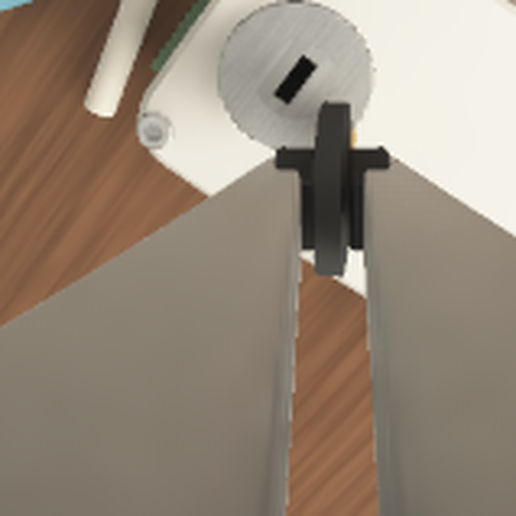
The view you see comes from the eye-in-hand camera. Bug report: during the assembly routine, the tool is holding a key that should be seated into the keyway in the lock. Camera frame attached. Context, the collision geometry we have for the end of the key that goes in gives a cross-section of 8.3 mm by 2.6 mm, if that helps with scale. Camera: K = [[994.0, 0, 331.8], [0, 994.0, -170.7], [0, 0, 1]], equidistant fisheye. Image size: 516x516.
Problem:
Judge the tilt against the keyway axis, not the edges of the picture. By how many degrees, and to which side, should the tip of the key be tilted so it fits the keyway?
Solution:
4° to the left
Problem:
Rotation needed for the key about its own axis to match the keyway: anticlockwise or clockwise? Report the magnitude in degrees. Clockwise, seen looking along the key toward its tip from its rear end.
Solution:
Clockwise, 36°
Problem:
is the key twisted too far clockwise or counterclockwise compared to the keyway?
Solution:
counterclockwise
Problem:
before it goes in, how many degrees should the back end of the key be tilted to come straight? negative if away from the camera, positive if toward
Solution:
-6°
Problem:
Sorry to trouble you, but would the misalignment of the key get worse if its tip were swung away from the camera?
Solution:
Yes
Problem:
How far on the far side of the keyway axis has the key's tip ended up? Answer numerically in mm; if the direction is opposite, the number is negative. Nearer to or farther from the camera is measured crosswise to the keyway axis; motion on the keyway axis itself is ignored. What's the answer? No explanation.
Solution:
+10.1
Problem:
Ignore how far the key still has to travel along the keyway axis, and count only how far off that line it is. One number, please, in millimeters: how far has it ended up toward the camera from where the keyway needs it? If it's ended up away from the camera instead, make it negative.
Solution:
-10.1 mm
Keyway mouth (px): (295,80)
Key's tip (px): (348,139)
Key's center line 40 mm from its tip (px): (330,199)
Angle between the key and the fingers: 7°
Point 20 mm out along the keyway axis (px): (288,114)
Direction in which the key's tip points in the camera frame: [0.08, 0.10, 0.99]
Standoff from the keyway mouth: 0.4 mm
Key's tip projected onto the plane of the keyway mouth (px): (348,138)
